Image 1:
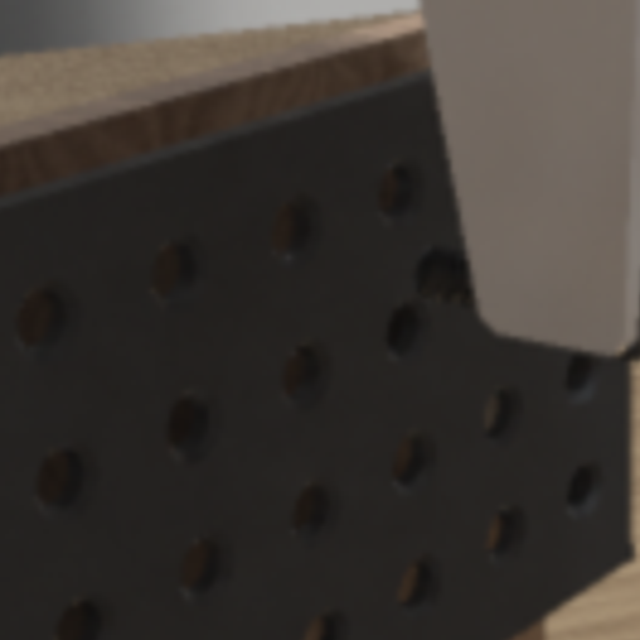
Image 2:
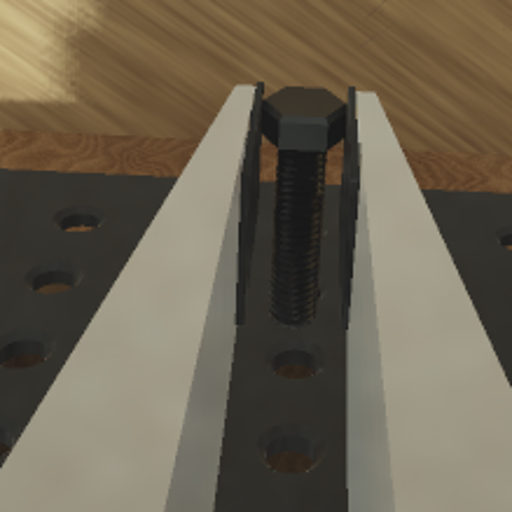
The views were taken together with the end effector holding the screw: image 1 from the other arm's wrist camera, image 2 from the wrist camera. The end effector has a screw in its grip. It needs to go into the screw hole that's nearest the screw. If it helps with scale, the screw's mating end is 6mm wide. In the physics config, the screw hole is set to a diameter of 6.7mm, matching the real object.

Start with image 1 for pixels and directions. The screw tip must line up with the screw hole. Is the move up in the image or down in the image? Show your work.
Tip at [428, 271], screw hole at [298, 231]
Gap along the axis ≈ 18.1 mm
Pushed straight in, it lands at [304, 250]
Its miss has a component of 17.4 px down in the image
Scale that way ≈ 8.66 px/mm
Offset = 17.4 / 8.66 = 2.0 mm
Answer: Up

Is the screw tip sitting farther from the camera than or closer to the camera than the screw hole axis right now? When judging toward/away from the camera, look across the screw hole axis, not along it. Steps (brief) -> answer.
Image 1: tip at [428, 271], screw hole at [298, 231]
Image 2: tip at [292, 314], screw hole at [291, 447]
Let g be the gap along the axis, d the offset away from image 1's camera, and s the offset downward in image 1
s ≈ 2.0 mm
In image 1 it looks 14.8 mm out along the axis: 0.76 g + 0.65 d = 14.8
In image 2 it looks -0.9 mm across the axis (right is positive): -0.94 d + 0.35 s = -0.9
Solving: g = 18.0 mm, d = 1.7 mm
Answer: Farther
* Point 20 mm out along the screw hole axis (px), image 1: [436, 254]
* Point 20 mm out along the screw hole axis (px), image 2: [299, 314]
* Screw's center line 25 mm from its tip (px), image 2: [303, 132]
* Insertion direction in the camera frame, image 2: [-0.08, 0.94, 0.32]
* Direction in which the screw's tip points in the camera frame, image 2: [-0.08, 0.94, 0.32]
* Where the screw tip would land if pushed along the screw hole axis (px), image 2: [285, 433]

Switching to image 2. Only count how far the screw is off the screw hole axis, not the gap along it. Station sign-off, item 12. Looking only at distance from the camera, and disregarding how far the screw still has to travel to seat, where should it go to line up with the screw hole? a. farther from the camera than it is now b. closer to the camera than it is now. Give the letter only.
b

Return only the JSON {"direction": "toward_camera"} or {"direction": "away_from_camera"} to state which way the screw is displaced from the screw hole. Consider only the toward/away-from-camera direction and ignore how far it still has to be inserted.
{"direction": "away_from_camera"}
